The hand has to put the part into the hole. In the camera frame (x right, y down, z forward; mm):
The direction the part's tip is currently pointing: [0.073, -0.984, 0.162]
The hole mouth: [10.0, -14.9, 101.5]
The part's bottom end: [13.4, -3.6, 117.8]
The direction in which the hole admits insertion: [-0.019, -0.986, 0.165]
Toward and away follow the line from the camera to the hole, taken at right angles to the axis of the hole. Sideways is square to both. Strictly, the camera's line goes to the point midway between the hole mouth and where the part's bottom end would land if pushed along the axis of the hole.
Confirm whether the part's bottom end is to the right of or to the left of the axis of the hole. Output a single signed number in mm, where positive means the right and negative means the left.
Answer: +1.2
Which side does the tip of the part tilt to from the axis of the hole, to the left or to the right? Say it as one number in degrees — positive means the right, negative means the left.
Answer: +5
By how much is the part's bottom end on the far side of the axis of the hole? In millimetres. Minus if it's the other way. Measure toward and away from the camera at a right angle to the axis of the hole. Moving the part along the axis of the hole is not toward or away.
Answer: +18.2
